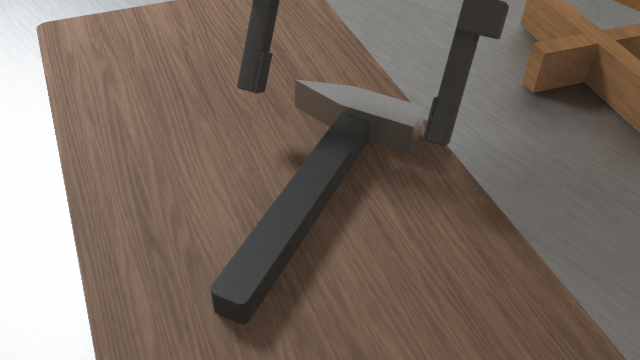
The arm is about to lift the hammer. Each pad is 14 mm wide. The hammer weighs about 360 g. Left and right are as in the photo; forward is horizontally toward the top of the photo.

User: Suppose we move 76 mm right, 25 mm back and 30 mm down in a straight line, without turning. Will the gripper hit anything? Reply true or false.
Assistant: true
